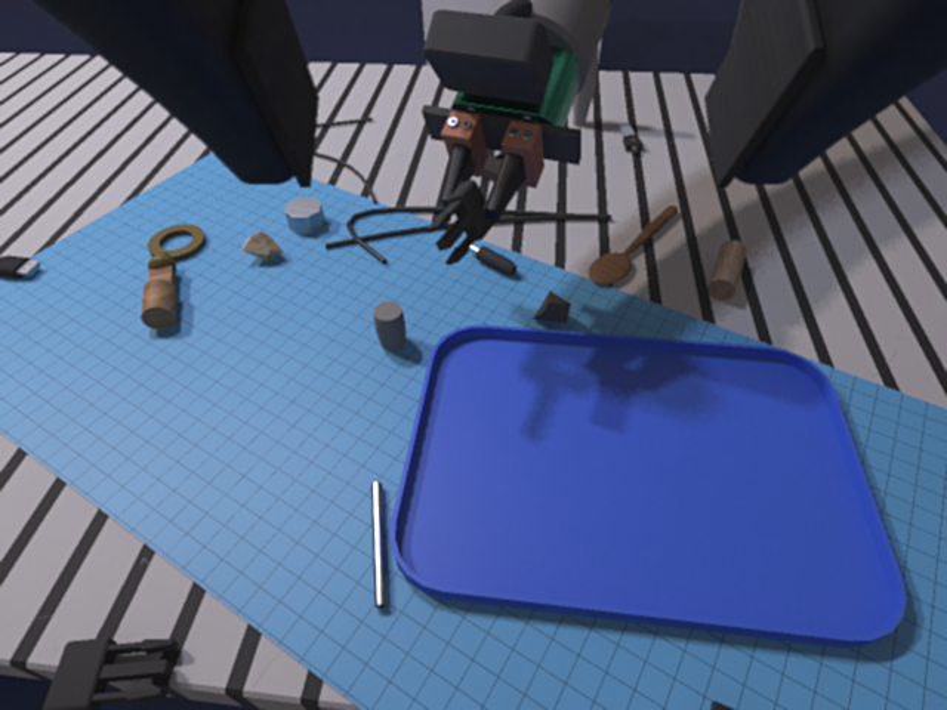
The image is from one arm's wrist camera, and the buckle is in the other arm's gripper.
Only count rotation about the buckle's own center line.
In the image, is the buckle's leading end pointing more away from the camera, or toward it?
toward
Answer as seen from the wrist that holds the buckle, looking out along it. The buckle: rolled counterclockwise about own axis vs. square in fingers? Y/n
no
